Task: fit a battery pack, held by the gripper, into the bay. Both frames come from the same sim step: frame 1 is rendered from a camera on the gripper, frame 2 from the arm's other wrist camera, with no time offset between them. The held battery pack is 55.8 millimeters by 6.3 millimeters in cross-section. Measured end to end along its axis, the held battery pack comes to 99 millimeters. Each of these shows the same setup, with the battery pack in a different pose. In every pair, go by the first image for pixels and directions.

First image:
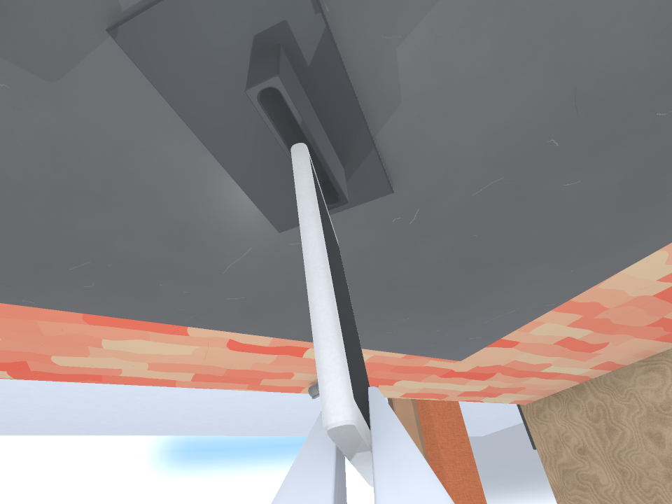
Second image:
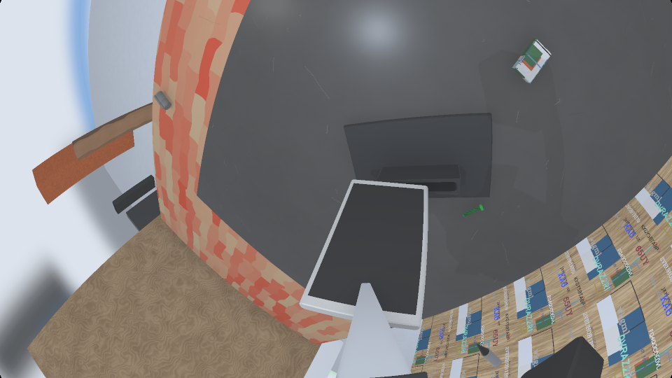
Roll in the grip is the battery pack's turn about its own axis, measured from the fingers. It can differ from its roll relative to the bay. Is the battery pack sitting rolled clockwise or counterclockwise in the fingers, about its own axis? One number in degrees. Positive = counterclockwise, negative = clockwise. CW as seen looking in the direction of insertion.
0
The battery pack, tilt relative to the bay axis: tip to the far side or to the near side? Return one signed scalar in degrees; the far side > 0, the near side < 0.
+6
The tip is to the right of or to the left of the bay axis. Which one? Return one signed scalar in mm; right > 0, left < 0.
+3.9
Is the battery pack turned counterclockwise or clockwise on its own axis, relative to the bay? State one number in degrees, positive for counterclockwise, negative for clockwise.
-10
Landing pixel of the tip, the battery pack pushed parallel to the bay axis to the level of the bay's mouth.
(316, 195)
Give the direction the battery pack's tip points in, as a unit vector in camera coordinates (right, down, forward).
[-0.16, -0.71, 0.69]

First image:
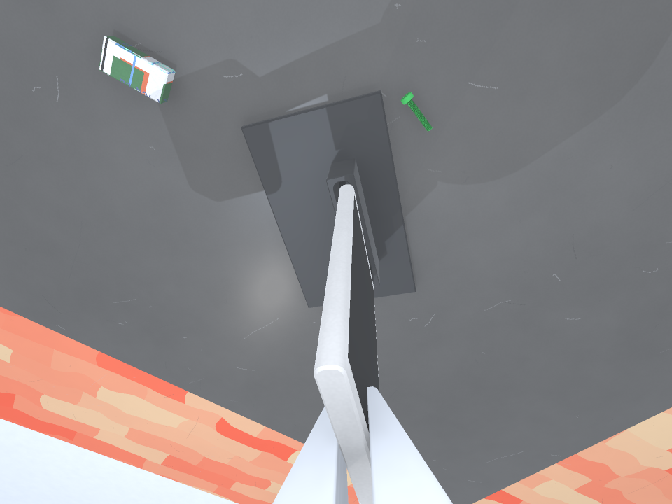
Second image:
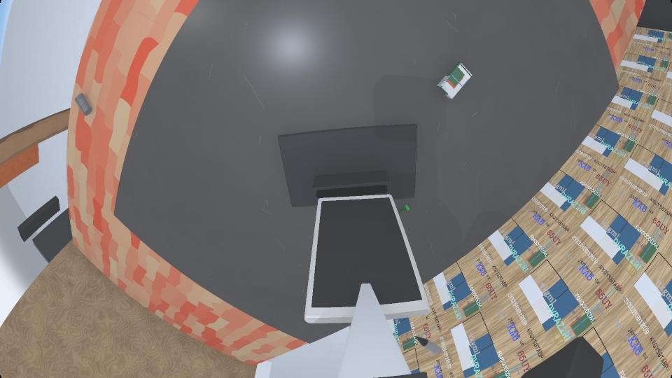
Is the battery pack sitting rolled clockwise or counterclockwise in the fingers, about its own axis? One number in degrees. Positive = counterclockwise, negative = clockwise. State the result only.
-1
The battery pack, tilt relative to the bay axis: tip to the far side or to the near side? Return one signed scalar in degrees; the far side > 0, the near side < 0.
+1
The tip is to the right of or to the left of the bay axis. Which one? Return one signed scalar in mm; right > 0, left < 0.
+1.4
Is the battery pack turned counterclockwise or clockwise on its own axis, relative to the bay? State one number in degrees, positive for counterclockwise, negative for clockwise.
-2
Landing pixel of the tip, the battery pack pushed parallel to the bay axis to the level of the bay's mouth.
(358, 233)
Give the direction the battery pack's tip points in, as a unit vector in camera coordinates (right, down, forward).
[0.05, -0.51, 0.86]

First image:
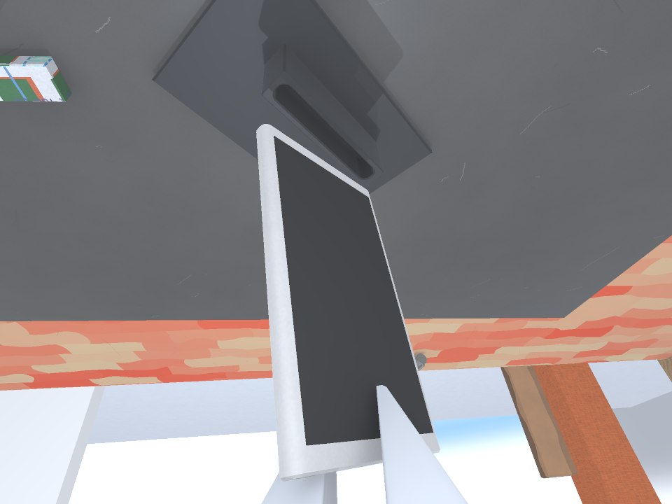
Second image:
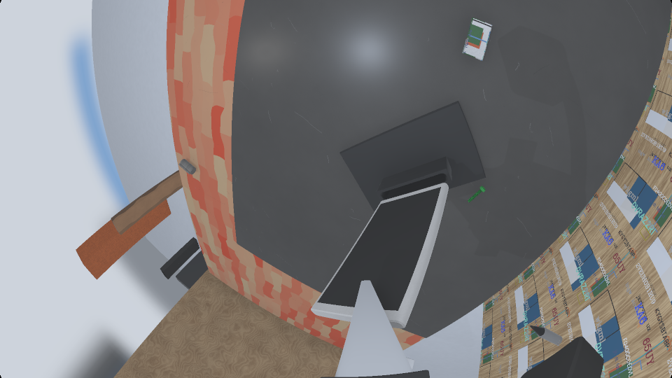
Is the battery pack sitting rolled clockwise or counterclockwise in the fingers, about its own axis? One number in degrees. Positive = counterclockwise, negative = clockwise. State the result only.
+31
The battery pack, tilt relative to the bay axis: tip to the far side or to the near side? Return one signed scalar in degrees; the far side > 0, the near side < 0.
-6
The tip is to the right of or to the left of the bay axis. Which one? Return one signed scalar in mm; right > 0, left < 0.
-5.0
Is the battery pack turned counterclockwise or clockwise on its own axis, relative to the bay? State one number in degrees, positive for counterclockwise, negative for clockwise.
+3
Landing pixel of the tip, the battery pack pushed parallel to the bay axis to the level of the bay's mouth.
(317, 137)
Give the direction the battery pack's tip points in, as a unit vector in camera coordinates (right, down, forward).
[-0.17, -0.84, 0.52]
